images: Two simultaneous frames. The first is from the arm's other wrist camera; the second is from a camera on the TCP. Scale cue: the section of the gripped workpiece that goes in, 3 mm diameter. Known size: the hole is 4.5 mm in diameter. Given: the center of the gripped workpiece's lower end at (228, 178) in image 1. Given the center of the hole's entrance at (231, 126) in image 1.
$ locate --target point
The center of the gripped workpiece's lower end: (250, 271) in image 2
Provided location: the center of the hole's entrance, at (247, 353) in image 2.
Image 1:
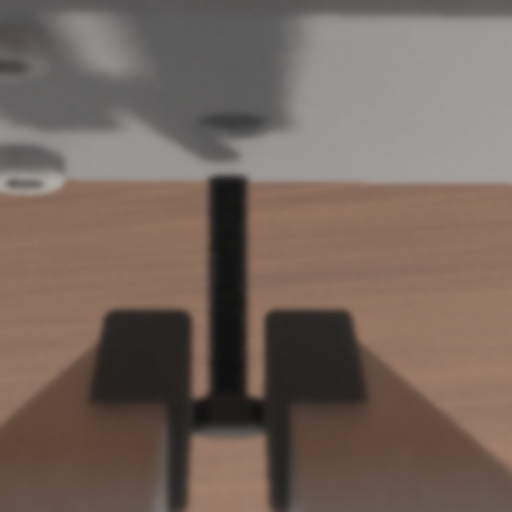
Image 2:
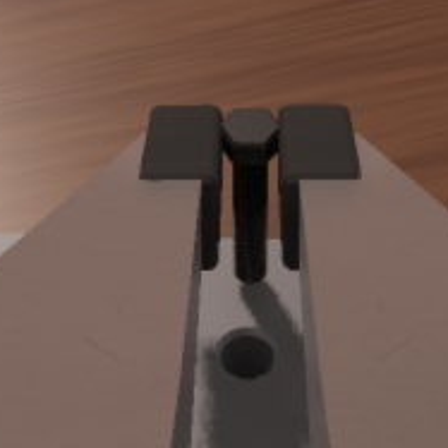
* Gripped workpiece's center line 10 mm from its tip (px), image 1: (228, 326)
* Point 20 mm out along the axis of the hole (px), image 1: (232, 439)
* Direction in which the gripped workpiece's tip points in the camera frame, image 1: [0.00, -0.95, 0.31]
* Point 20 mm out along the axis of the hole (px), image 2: (246, 185)
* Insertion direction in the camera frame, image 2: [-0.01, 0.80, 0.60]
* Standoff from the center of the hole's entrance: 0.12 cm
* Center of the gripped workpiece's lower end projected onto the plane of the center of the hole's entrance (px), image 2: (250, 281)
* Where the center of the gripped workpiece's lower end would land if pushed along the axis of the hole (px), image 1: (228, 161)

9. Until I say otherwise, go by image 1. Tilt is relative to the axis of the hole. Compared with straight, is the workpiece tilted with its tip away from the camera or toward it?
It's tilted with its tip toward the camera.

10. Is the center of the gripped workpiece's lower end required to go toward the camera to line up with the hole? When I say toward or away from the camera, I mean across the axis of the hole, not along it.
Yes

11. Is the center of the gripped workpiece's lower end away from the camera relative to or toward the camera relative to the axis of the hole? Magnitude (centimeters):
0.78 cm away

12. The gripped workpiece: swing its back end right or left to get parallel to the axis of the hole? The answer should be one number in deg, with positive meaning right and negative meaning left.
0
